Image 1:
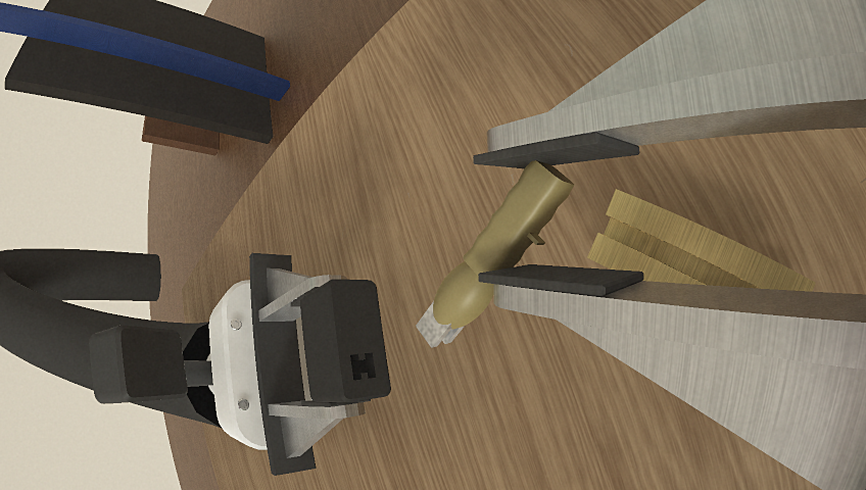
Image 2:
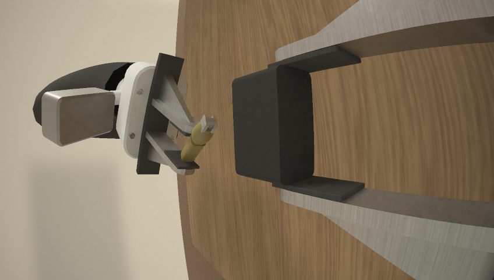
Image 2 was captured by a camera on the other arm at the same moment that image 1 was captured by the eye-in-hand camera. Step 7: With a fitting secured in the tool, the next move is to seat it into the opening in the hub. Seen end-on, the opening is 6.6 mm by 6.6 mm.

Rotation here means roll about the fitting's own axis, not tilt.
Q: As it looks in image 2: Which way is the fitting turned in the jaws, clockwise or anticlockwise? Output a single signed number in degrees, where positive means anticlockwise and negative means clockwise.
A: 7
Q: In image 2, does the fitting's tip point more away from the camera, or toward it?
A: Toward
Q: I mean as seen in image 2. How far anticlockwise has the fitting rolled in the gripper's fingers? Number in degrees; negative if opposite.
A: 7
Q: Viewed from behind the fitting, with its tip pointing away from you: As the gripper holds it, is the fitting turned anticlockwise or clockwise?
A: Clockwise
